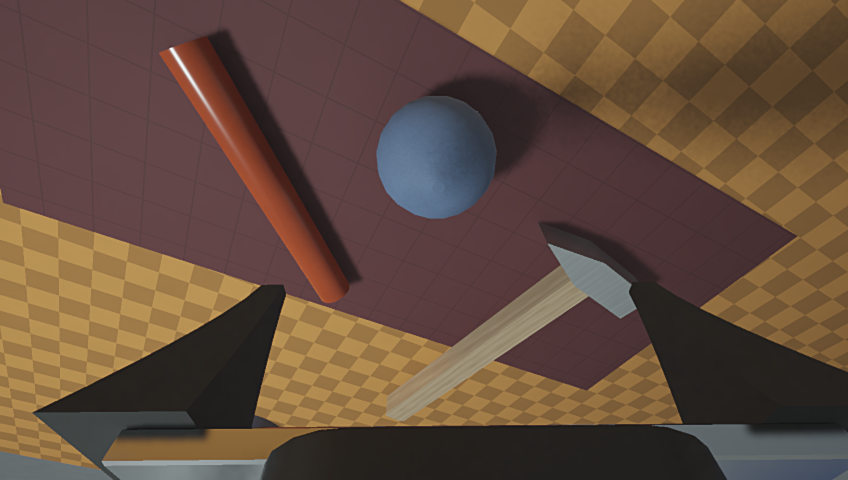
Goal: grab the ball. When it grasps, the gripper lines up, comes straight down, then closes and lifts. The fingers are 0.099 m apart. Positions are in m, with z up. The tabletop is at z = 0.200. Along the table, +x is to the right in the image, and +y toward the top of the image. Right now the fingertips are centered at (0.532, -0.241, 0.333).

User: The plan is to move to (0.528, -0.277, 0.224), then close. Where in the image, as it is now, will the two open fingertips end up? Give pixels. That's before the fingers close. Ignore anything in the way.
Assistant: (347, 201) and (517, 200)

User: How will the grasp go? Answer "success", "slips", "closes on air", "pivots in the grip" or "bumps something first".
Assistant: slips

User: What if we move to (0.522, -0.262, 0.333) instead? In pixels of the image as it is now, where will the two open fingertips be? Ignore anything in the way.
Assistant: (270, 335) and (580, 333)

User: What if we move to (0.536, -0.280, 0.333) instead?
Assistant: (321, 369) and (605, 367)

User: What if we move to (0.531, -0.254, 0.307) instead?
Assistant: (311, 263) and (582, 261)
